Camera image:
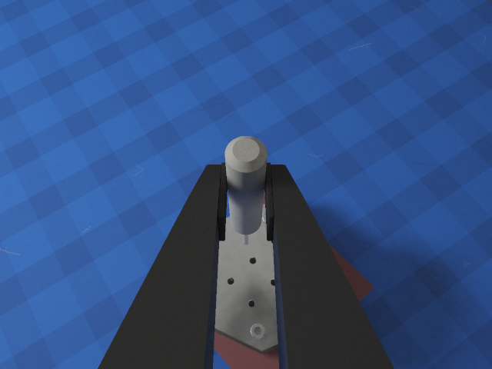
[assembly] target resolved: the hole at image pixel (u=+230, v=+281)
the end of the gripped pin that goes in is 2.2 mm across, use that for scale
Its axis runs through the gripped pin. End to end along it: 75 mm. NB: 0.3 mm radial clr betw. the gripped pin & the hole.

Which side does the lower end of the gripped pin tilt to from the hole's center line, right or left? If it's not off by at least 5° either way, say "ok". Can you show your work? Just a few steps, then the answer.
Lower end at [246, 244]
50 mm back along its center line: [246, 192]
If it were straight, that would be at [239, 194]
The difference has a component of 6.3 px right
At about 3.29 px/mm, that's 6.3 / 3.29 = 1.9 mm
Its tail end leans asin(1.9 / 50) = 2° that way, so its lower end points left
So: ok
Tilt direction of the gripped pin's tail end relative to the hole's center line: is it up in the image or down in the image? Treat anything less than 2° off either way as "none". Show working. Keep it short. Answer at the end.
Lower end at [246, 244]
50 mm back along its center line: [246, 192]
If it were straight, that would be at [239, 194]
The difference has a component of 2.8 px up in the image
At about 3.01 px/mm, that's 2.8 / 3.01 = 0.9 mm
Its tail end leans asin(0.9 / 50) = 1° that way, so its lower end points down in the image
So: none
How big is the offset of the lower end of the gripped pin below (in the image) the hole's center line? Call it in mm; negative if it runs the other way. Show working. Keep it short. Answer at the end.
Lower end at [246, 244], hole at [230, 281]
Gap along the axis ≈ 32.9 mm
Pushed straight in, it lands at [248, 266]
Its miss has a component of 14.5 px up in the image
Scale that way ≈ 2.13 px/mm
Offset = 14.5 / 2.13 = 6.8 mm
So: -6.8
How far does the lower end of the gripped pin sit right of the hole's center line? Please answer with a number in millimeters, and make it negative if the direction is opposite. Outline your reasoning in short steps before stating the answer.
Lower end at [246, 244], hole at [230, 281]
Gap along the axis ≈ 32.9 mm
Pushed straight in, it lands at [248, 266]
Its miss has a component of 17.9 px right
Scale that way ≈ 2.15 px/mm
Offset = 17.9 / 2.15 = 8.3 mm
So: 8.3
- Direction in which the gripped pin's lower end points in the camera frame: [0.00, 0.44, 0.90]
